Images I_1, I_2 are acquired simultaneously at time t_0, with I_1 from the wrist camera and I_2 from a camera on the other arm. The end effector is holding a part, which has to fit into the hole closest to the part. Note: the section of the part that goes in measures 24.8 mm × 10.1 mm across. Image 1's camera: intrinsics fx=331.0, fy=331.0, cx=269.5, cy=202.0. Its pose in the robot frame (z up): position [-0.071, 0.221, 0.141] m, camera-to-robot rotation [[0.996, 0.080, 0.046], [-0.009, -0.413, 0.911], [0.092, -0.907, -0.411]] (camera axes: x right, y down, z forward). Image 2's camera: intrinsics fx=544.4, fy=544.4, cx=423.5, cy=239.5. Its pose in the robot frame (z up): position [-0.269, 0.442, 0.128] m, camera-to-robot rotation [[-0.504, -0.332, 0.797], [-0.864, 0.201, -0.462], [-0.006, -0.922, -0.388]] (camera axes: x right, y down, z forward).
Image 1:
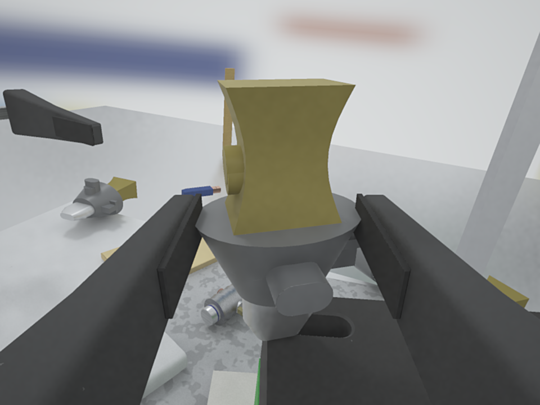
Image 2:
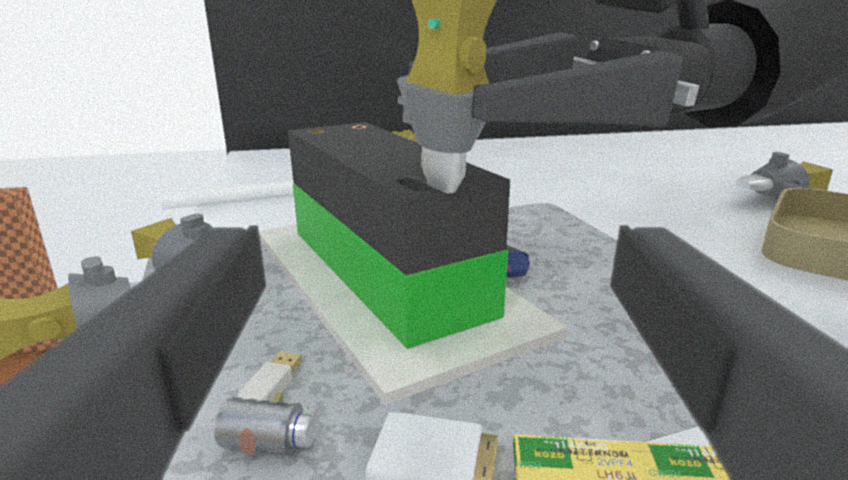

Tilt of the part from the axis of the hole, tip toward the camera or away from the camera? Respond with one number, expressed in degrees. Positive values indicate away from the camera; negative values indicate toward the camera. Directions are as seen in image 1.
+1

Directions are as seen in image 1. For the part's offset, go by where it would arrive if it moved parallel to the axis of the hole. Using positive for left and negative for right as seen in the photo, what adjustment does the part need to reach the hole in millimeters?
-14.0 mm

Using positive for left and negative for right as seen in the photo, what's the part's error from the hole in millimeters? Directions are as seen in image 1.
+14.0 mm

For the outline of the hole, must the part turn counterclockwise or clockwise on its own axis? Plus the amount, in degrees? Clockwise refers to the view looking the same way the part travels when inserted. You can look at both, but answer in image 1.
Clockwise, 13°

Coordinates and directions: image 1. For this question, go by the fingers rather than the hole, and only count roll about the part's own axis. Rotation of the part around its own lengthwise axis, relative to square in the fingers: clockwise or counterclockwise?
Counterclockwise

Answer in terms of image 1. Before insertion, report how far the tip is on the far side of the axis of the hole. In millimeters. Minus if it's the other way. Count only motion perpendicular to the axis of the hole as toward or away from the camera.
-9.5

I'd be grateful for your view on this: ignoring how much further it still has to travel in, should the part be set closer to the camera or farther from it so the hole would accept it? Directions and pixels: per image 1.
farther

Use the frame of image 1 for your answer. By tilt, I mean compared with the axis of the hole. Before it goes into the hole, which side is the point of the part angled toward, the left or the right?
It's angled toward the right.

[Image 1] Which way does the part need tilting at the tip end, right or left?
Left
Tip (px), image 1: x=278, y=331
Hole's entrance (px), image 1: x=318, y=323
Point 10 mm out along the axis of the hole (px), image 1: x=322, y=302
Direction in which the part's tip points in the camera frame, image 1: [0.00, 0.91, 0.41]
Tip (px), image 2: x=441, y=187
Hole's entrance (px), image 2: x=413, y=183
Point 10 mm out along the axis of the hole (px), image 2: x=413, y=163
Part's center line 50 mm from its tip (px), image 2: x=448, y=79
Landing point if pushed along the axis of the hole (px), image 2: x=441, y=189
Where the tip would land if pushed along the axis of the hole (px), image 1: x=277, y=333
